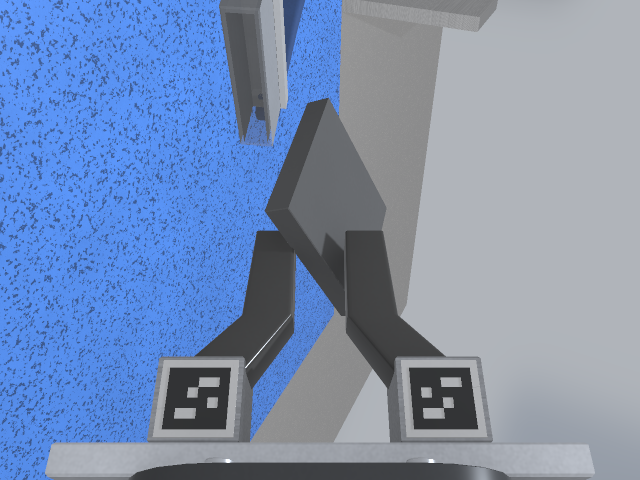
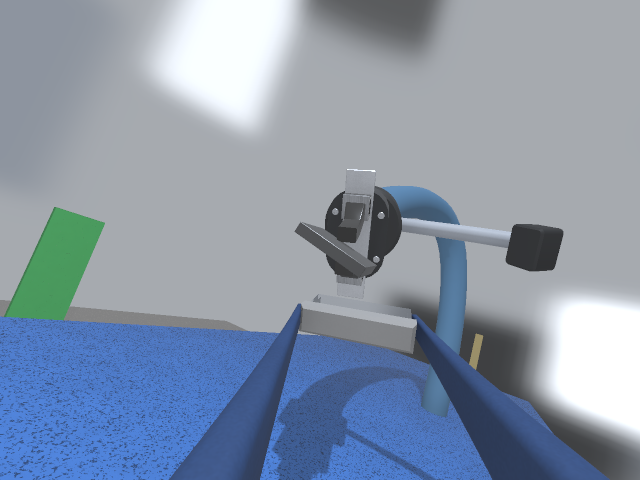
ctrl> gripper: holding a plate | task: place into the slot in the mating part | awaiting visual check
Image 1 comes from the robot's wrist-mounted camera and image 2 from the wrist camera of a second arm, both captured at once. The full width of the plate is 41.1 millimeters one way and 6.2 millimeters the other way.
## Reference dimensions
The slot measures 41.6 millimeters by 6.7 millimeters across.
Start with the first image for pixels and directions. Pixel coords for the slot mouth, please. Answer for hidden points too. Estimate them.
(248, 85)
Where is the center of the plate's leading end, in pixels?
(350, 158)
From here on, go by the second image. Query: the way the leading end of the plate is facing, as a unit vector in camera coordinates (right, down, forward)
[-0.31, -0.03, -0.95]
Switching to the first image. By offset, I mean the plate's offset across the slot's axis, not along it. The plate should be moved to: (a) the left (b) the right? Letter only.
a
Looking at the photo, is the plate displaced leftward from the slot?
No
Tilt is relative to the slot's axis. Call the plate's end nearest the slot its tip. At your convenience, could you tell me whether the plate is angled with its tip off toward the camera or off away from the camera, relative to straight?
Away
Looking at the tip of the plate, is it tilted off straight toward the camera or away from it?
Away
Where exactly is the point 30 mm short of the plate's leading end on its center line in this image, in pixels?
(325, 241)
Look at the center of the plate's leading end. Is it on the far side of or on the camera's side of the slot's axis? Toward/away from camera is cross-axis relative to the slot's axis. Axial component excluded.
Far side
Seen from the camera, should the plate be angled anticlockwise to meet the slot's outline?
No
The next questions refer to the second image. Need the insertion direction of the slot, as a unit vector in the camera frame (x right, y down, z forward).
[-0.27, 0.12, -0.96]
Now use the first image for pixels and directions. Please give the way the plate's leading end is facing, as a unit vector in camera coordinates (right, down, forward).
[0.23, -0.76, 0.60]
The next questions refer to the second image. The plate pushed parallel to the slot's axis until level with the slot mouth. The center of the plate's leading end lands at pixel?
(326, 249)
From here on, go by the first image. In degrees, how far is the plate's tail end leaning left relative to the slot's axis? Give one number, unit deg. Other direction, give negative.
8
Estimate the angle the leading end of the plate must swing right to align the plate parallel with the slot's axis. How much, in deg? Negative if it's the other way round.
-8
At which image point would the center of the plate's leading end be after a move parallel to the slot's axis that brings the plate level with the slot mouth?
(351, 148)
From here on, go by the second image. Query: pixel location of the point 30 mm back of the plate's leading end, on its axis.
(343, 250)
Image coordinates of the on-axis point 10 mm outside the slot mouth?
(364, 304)
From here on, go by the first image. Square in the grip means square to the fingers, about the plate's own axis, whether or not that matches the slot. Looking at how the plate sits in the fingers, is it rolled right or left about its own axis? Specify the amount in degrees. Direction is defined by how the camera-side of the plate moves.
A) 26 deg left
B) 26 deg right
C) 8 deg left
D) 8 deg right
A
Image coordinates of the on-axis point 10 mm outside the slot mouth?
(241, 113)
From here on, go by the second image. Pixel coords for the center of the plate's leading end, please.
(328, 248)
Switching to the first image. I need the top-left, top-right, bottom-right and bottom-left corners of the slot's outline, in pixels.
(225, 12), (254, 14), (267, 144), (244, 142)
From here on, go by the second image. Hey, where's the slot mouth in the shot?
(361, 310)
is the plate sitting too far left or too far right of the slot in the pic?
too far left
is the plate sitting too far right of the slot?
no
